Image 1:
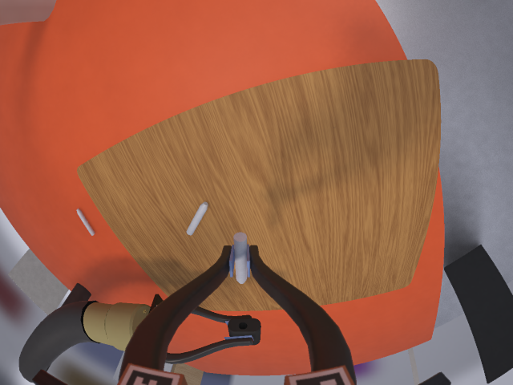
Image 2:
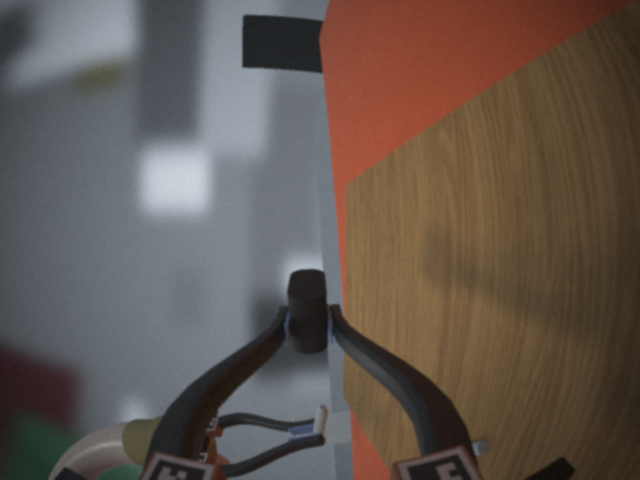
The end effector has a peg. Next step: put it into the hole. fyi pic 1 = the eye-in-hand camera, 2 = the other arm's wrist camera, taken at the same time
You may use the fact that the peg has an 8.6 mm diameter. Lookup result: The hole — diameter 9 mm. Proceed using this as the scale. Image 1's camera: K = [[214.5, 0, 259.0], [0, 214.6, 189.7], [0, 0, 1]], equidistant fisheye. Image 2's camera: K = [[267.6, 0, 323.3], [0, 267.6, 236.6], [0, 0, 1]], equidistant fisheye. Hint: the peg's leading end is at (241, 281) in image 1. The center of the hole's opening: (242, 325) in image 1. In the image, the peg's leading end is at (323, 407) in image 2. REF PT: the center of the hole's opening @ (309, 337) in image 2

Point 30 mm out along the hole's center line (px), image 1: (241, 311)
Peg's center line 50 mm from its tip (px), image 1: (240, 240)
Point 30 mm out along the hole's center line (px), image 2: (312, 374)
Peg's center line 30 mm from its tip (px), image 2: (319, 427)
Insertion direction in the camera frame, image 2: [-0.03, -0.96, -0.29]
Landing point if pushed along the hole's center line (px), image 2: (319, 336)
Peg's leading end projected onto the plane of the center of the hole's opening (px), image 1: (244, 321)
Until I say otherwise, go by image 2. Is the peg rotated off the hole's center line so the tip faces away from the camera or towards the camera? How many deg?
Towards, 1°
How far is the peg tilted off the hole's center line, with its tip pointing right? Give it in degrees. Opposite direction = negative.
7
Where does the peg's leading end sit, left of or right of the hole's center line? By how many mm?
Right, 6 mm
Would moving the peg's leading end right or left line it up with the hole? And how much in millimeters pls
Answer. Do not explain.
Left, 6 mm
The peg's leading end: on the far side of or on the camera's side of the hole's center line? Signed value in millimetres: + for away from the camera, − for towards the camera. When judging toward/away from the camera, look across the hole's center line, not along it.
1
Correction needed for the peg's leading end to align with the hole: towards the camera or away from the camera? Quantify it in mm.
Towards, 1 mm
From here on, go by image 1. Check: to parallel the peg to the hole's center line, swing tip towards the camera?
Yes
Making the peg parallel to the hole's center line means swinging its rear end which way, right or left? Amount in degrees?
Left, 1°
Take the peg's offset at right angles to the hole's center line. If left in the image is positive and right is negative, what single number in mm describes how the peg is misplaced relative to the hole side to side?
-2 mm
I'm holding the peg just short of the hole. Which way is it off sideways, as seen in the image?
Right.
